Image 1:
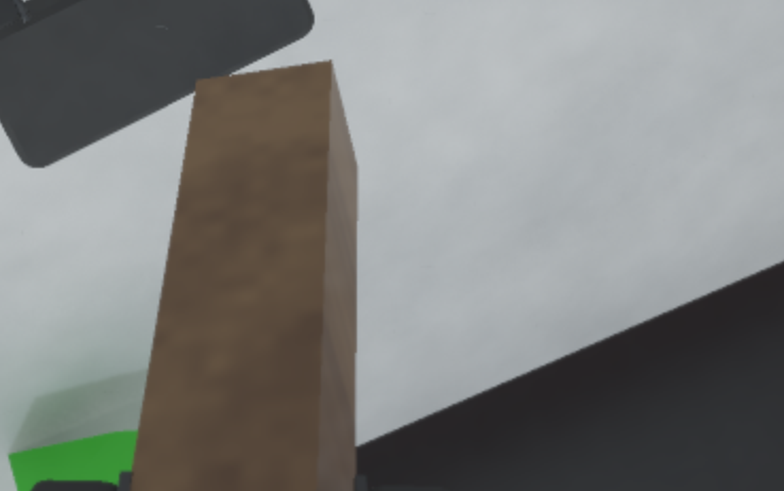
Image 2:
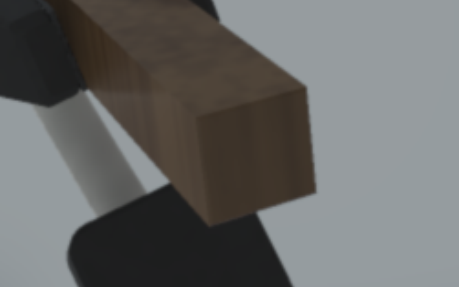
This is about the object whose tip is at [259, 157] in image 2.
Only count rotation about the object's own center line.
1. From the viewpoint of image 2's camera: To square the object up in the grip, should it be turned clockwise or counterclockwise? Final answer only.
counterclockwise
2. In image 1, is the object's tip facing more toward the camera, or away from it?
away
